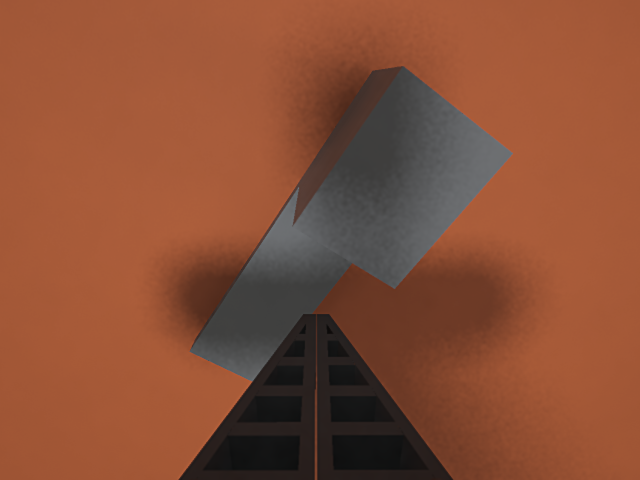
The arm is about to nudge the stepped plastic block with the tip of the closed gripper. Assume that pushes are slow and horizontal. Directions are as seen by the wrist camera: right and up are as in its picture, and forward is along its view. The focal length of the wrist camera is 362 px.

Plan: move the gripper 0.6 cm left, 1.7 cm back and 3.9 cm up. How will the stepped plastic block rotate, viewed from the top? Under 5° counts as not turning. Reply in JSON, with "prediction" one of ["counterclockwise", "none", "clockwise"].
{"prediction": "clockwise"}
